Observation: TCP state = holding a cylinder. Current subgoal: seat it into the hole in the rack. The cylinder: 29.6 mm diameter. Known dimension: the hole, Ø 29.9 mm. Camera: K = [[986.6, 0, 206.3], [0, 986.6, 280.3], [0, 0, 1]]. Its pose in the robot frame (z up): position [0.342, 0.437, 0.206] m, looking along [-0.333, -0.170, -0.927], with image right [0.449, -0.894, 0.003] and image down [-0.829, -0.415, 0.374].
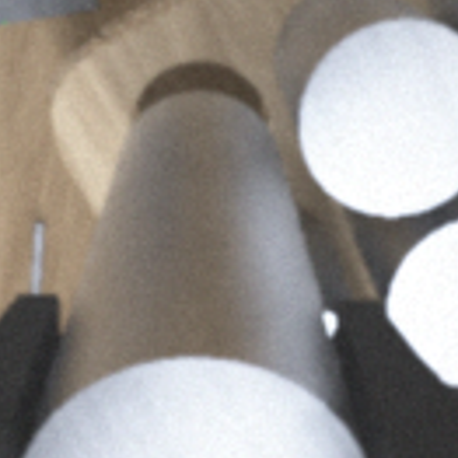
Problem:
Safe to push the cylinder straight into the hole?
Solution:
Yes. It's lined up and straight, so guide it straight in.

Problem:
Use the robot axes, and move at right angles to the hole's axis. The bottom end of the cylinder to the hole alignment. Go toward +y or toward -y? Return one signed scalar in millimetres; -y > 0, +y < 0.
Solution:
0.0

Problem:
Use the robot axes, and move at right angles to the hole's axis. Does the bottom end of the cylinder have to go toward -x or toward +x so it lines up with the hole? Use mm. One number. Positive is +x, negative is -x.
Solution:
-0.1

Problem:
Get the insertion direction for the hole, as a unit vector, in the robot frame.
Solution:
[0.00, 0.00, -1.00]

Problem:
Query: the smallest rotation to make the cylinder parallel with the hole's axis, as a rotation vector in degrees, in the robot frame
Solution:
[0, 0, 0]
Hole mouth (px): (200, 132)
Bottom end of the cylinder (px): (199, 173)
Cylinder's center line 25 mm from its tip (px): (199, 216)
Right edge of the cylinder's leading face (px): (281, 173)
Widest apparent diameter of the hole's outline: 141 px
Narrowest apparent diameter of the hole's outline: 138 px
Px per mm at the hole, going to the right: 4.7
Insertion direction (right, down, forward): [0.00, -0.37, 0.93]
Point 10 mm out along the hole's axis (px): (200, 143)

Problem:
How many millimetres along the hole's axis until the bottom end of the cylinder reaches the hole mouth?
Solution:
Unclear from nearly end-on: roughly 27 to 49 mm. A side view would settle it.
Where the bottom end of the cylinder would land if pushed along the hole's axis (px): (200, 131)
